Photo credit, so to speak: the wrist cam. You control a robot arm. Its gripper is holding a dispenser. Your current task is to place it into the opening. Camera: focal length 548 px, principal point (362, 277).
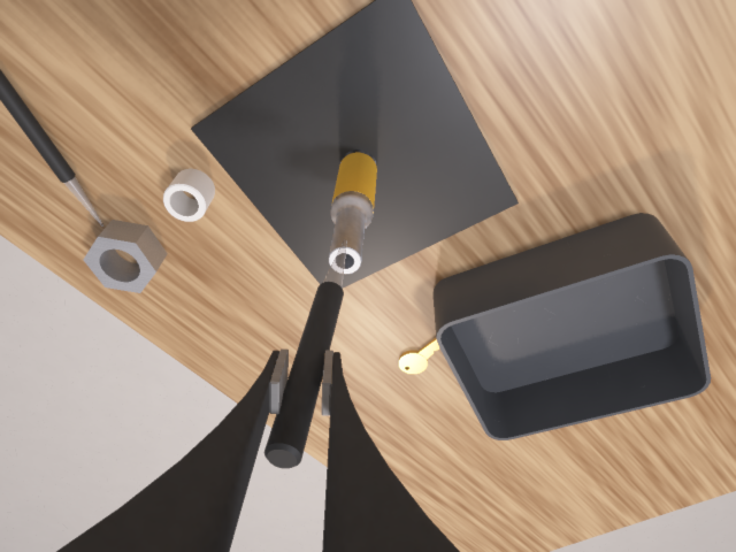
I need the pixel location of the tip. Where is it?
(345, 241)

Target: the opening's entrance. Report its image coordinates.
(344, 261)

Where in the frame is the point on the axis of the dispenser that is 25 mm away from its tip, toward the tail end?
(334, 277)

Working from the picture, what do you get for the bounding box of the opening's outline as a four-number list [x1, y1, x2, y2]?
[335, 253, 354, 269]

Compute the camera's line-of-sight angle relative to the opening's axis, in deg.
35

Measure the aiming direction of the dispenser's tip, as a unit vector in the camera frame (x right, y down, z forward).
[0.12, -0.57, 0.81]

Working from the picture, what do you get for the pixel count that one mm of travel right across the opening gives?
2.4

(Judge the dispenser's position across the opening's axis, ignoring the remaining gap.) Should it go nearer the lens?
No

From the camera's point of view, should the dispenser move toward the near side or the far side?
Toward the far side.

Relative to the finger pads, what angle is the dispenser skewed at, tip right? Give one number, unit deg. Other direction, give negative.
8

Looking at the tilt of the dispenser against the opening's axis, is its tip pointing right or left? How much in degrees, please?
4° right

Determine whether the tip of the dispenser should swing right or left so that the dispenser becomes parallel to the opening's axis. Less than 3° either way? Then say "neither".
left
